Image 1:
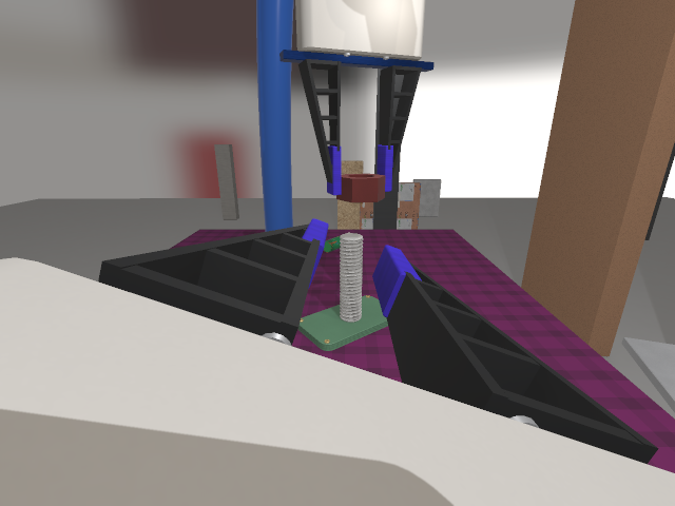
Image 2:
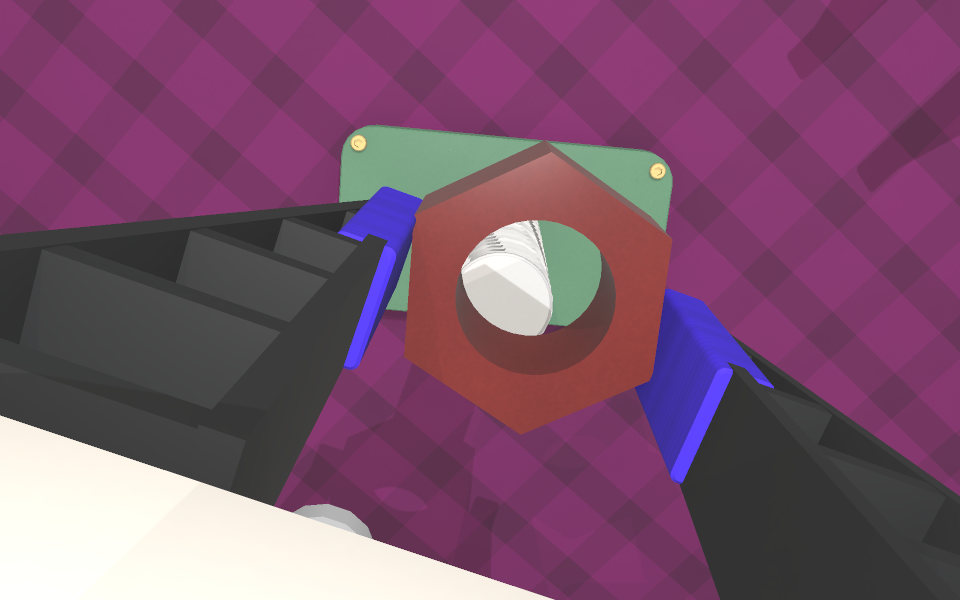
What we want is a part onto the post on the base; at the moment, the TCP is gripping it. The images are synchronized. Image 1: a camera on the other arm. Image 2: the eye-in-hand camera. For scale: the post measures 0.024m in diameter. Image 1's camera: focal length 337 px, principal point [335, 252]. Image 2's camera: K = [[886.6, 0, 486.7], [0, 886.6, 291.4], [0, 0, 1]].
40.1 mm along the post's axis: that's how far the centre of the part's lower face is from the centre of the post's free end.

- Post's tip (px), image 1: [351, 236]
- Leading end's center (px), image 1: [360, 198]
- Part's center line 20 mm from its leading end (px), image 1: [361, 176]
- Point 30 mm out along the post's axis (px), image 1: [351, 206]
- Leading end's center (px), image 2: [531, 268]
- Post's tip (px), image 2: [500, 303]
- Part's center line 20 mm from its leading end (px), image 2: [535, 298]
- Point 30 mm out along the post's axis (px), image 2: [500, 345]
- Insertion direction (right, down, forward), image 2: [0.02, -0.25, 0.97]
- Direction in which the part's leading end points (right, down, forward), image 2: [0.02, -0.25, 0.97]
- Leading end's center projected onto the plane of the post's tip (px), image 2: [525, 226]
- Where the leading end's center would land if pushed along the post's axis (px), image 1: [360, 240]
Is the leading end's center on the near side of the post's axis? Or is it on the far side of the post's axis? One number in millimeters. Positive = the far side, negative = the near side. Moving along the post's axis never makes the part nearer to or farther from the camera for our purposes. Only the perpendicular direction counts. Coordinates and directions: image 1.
-16.2
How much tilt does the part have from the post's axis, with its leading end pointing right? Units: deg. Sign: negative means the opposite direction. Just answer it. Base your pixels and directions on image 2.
0.0
